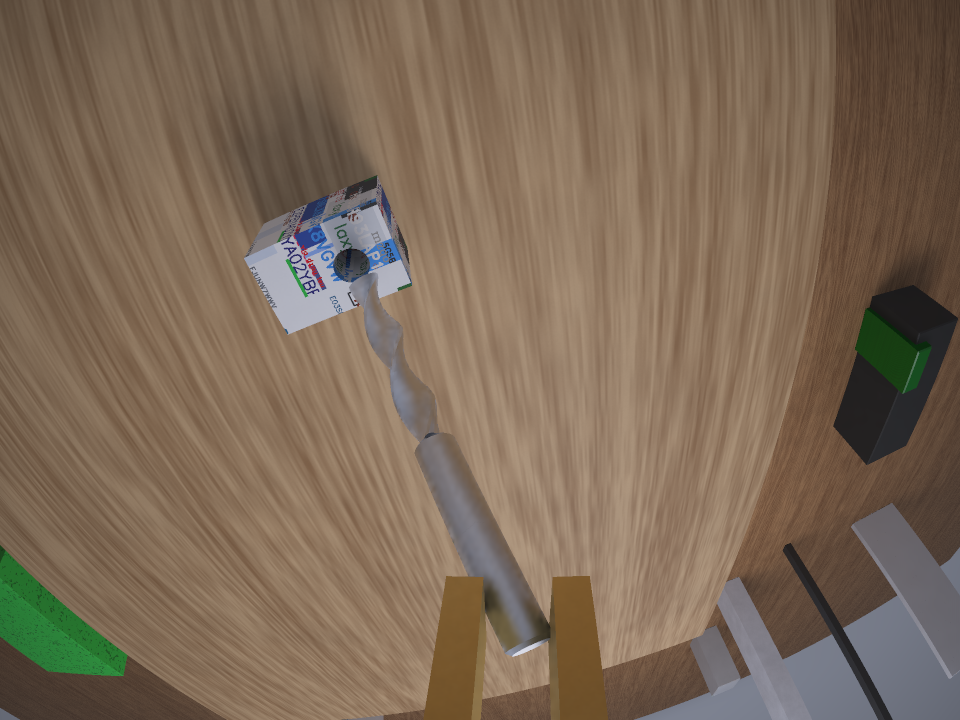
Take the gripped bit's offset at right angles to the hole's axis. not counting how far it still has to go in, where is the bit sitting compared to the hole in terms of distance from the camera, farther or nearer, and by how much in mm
farther, 3 mm
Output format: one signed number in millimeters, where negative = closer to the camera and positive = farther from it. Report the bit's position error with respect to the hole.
3
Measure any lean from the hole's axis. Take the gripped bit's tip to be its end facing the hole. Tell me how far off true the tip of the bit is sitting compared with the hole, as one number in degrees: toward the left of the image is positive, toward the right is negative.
17°
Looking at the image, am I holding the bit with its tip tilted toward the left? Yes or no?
Yes
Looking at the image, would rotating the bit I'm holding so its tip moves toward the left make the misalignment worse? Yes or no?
Yes
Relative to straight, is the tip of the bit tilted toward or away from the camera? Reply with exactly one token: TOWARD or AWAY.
TOWARD
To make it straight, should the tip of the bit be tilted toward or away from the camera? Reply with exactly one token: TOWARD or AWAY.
AWAY
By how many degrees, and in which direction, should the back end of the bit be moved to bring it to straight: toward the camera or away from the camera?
11°, toward the camera
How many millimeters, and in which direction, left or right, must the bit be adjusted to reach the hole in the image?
4 mm, left
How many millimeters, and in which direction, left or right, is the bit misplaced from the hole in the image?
4 mm, right
